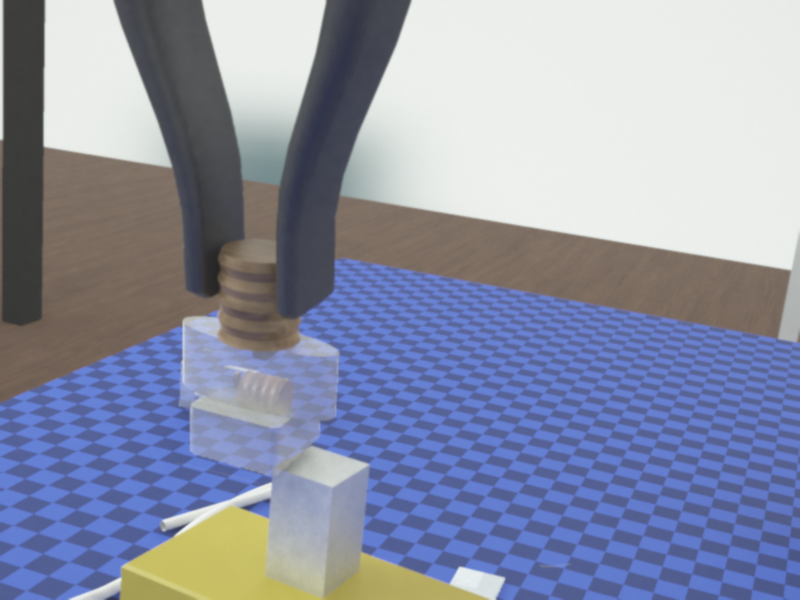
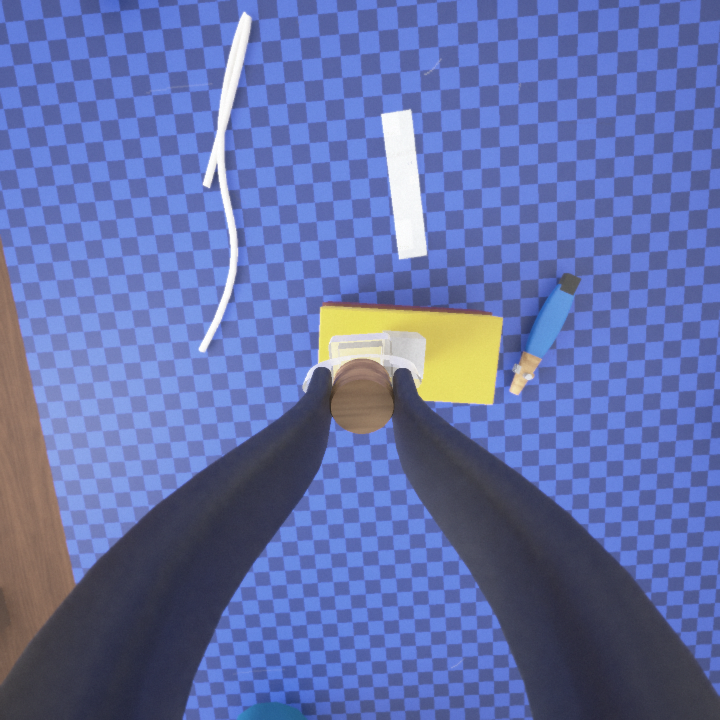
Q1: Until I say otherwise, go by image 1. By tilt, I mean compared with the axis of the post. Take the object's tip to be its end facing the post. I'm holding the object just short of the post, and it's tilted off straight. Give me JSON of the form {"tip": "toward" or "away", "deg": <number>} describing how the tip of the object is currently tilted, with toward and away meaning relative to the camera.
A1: {"tip": "away", "deg": 5.1}
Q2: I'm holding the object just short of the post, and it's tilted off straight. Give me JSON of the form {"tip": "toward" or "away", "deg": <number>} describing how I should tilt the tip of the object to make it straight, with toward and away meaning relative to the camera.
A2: {"tip": "toward", "deg": 5.1}
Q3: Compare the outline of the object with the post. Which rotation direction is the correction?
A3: Clockwise
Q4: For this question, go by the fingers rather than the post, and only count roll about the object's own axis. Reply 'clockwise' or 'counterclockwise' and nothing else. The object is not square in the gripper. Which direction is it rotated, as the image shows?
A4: counterclockwise
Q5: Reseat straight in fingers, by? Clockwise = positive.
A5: +4.2°
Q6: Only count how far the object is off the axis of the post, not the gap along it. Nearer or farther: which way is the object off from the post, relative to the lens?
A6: Farther
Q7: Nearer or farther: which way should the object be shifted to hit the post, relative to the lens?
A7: Nearer
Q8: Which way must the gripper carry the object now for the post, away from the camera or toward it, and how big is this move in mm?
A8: Toward the camera, 6.5 mm.
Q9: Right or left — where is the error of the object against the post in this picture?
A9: Left
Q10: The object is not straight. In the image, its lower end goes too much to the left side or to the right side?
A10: right
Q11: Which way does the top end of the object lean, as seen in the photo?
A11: Left
